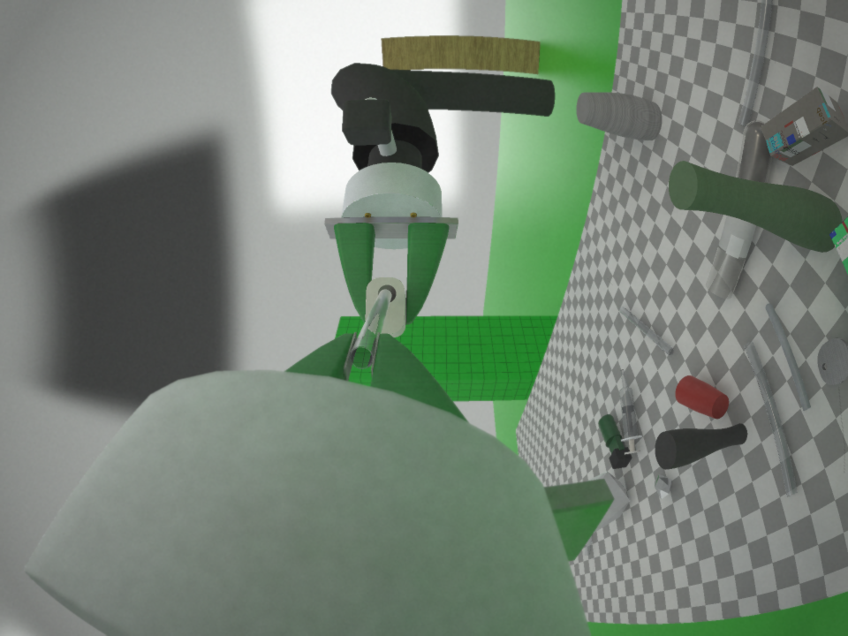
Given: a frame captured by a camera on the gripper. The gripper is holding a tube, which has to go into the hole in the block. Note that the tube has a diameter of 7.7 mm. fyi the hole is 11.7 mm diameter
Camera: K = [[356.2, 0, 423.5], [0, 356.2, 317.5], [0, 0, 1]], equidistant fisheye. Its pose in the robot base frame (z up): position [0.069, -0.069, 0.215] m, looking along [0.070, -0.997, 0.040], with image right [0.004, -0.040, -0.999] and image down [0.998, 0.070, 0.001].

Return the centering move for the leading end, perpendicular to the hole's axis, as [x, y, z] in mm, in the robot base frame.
[-3.3, -0.7, -0.1]
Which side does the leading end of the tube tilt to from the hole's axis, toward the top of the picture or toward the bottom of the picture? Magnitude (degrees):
22° up
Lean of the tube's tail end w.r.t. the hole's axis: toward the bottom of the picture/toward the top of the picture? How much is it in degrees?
22° down
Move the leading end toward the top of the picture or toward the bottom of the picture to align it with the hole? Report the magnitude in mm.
3.3 mm up
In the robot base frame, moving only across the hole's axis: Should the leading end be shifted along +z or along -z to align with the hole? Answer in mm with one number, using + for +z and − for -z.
-0.1
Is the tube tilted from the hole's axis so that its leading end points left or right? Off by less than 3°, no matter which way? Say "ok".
ok
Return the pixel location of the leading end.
(385, 295)
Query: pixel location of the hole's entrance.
(387, 293)
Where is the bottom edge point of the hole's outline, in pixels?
(386, 302)
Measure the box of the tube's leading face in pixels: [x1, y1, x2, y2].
[378, 289, 391, 301]
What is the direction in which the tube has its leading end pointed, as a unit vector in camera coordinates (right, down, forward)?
[-0.03, -0.25, 0.97]
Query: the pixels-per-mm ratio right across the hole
1.6
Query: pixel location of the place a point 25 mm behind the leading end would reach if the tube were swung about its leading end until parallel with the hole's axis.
(381, 286)
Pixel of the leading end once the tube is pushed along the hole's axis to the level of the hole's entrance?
(386, 299)
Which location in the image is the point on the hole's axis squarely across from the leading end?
(385, 290)
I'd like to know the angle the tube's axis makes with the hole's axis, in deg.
22
